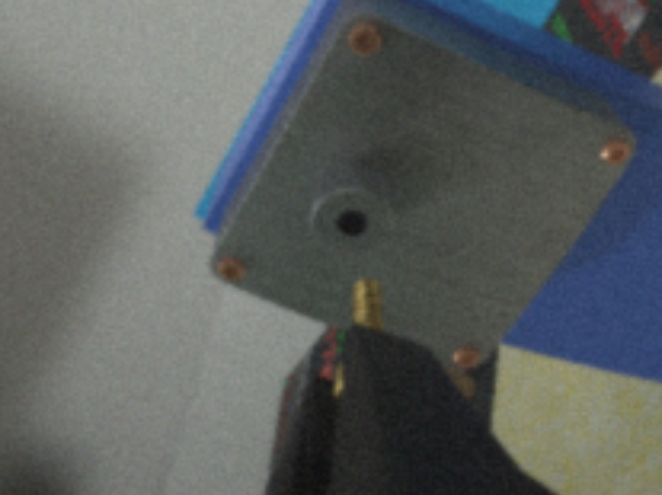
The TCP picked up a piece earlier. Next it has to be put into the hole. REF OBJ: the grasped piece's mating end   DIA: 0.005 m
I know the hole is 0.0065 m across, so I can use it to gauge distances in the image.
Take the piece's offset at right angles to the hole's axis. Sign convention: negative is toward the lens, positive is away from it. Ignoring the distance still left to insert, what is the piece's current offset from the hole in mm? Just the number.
1.4
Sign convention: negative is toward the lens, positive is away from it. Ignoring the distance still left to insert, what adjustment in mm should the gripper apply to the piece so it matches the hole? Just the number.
-1.4
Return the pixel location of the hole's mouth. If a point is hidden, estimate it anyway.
(352, 223)
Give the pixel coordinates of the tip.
(368, 288)
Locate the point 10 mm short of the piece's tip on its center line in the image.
(368, 323)
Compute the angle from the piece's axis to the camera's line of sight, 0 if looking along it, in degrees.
38°
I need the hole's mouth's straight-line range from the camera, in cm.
15.5 cm
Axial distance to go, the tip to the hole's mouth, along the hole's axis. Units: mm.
20.3 mm
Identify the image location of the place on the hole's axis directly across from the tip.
(352, 282)
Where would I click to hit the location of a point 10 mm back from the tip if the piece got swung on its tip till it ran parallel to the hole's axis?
(369, 322)
